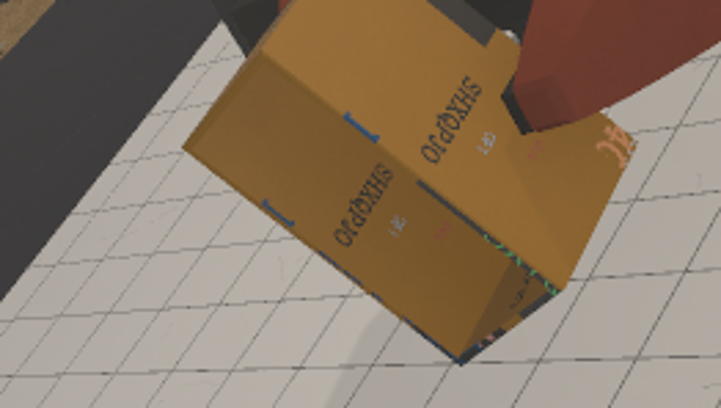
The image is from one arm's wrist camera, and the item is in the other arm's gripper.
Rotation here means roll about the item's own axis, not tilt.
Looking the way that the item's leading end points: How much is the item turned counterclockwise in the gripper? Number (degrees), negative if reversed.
-24

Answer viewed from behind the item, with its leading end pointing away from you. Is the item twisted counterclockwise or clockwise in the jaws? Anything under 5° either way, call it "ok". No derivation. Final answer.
clockwise
